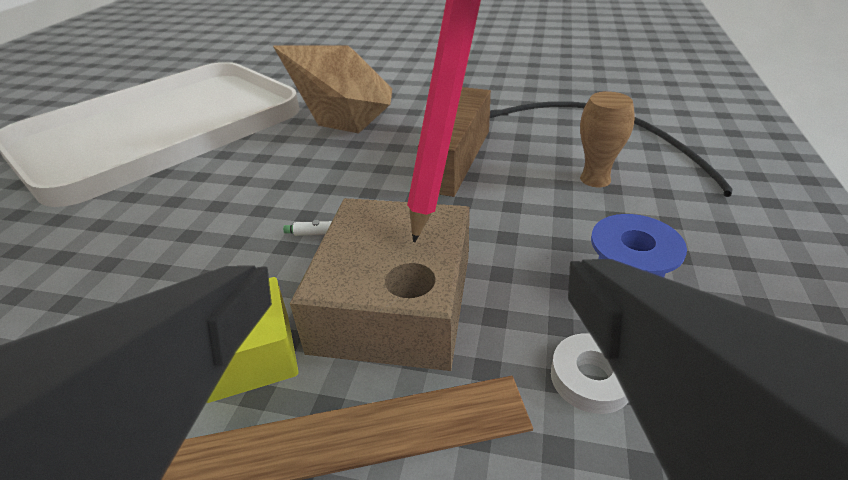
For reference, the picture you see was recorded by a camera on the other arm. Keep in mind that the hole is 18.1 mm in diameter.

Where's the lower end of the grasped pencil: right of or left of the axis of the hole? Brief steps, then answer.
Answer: Leading end at [414, 241], hole at [410, 280]
Gap along the axis ≈ 5.6 mm
Pushed straight in, it lands at [415, 253]
Its miss has a component of 6.8 px right
Scale that way ≈ 2.71 px/mm
Offset = 6.8 / 2.71 = 2.5 mm
So: right

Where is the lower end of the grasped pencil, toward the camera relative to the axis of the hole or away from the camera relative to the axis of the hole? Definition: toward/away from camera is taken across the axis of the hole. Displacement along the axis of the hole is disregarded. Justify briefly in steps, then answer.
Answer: Leading end at [414, 241], hole at [410, 280]
Gap along the axis ≈ 5.6 mm
Pushed straight in, it lands at [415, 253]
Its miss has a component of 26.4 px away from the camera
Scale that way ≈ 1.81 px/mm
Offset = 26.4 / 1.81 = 14.6 mm
So: away

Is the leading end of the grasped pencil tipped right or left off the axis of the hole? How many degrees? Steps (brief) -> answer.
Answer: Leading end at [414, 241]
50 mm back along its center line: [441, 109]
If it were straight, that would be at [406, 118]
The difference has a component of 36.8 px right
At about 3.1 px/mm, that's 36.8 / 3.1 = 11.9 mm
Its top leans asin(11.9 / 50) = 14° that way, so its leading end points left
So: left, 14°

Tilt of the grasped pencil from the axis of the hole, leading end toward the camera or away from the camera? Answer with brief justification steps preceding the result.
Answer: If it were straight, the grasped pencil would be seen about 51° from end-on
It's seen about 63° from end-on
Its top leans 63 - 51 = 12° away from the camera, so its leading end points toward the camera
So: toward

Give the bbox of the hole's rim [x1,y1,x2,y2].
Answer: [385, 263, 435, 298]

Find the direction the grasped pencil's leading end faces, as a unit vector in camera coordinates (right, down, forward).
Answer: [-0.19, 0.88, 0.43]
